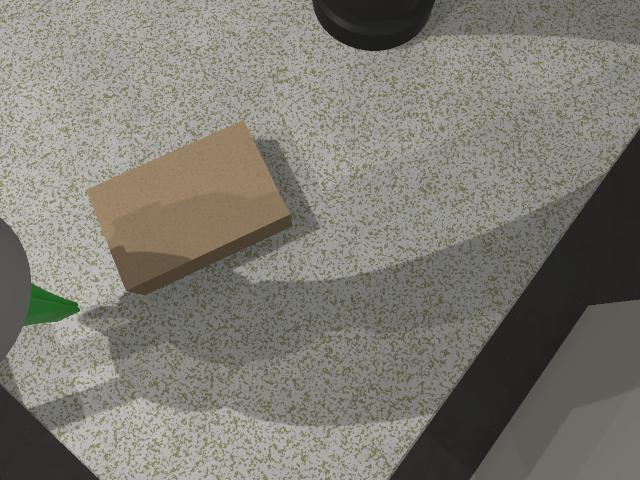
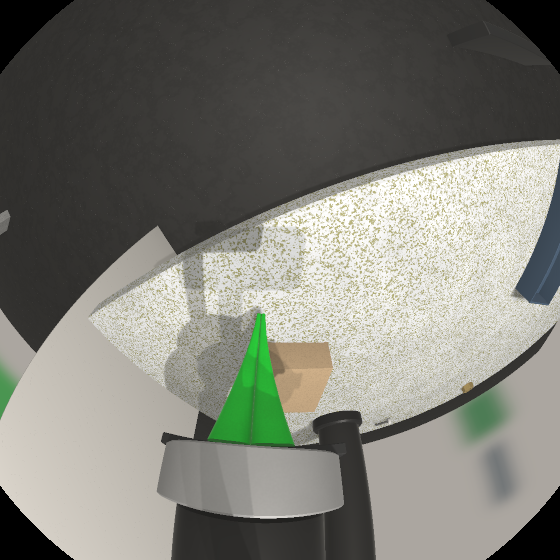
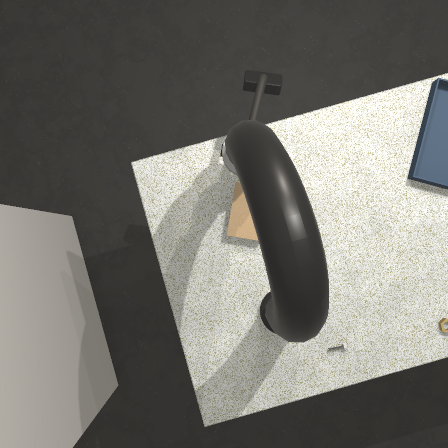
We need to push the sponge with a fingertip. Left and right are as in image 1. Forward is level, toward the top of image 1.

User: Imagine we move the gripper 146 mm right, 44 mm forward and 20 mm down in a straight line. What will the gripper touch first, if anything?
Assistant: The sponge
